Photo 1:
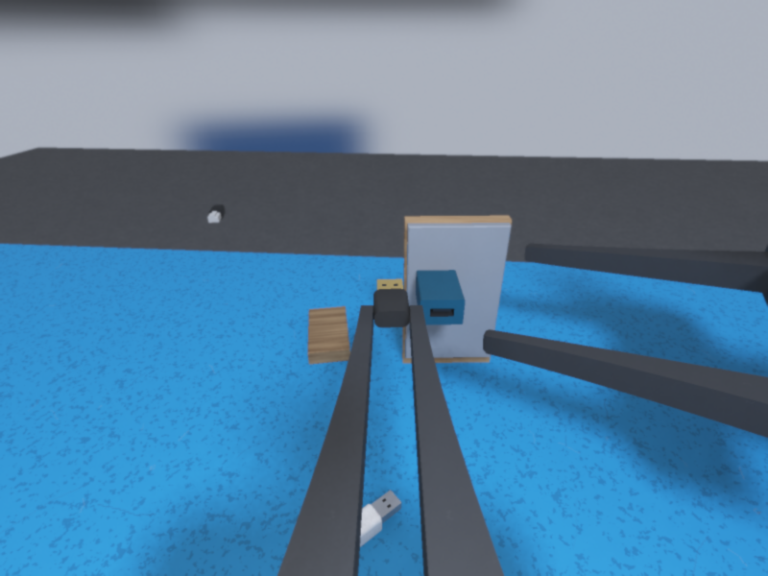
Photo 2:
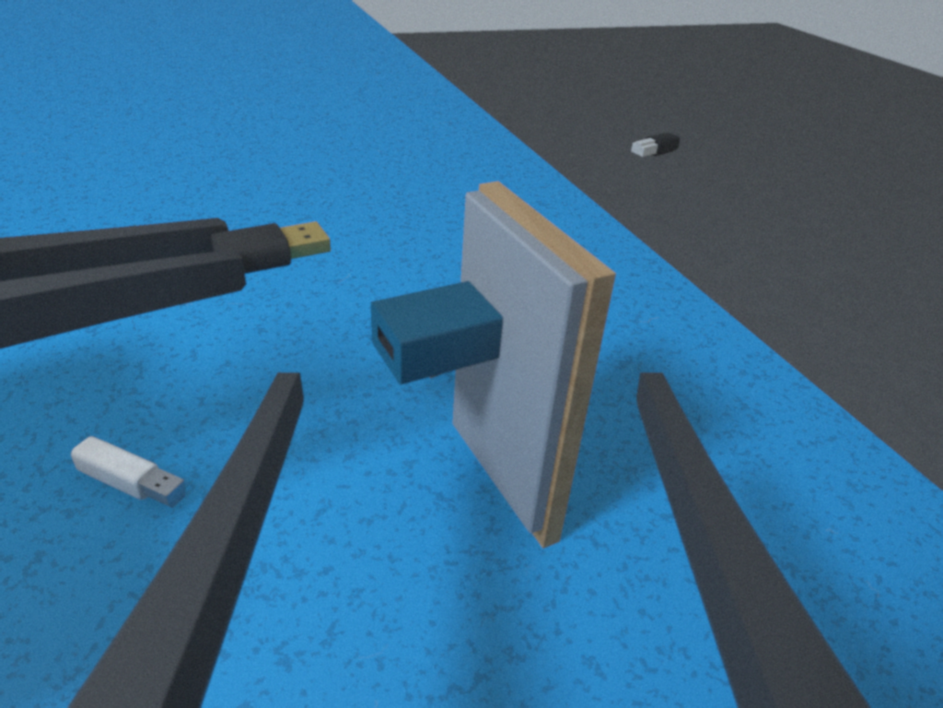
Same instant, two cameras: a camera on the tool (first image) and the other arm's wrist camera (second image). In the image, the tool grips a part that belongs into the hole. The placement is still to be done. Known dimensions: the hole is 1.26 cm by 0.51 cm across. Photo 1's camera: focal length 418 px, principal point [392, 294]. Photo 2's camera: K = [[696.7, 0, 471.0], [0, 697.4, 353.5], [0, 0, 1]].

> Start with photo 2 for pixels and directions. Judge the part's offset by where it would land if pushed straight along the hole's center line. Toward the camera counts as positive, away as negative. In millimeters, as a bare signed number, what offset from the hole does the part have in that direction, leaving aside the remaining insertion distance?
-10.7
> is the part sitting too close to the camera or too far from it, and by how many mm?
too far from the camera, 10.7 mm
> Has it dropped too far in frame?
No
